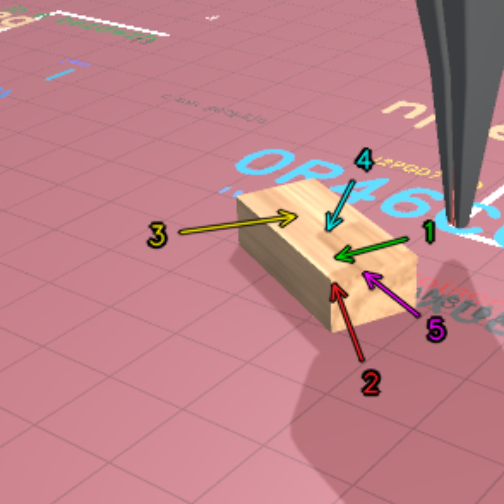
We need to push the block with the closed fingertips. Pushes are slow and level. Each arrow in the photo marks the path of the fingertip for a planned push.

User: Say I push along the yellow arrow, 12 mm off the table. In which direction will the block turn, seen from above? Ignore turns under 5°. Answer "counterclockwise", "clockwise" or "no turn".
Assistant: clockwise
